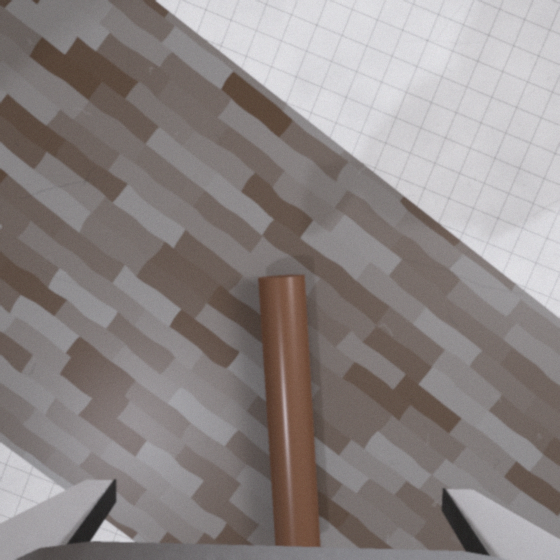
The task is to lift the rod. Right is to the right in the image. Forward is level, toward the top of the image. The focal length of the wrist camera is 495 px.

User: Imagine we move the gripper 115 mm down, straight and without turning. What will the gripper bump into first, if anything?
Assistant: Nothing

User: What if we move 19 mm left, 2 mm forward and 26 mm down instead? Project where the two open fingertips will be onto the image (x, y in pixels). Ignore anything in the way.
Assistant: [78, 439] and [344, 446]

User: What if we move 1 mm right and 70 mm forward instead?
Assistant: [115, 183] and [454, 190]

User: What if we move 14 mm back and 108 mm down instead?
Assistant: [198, 402] and [365, 406]
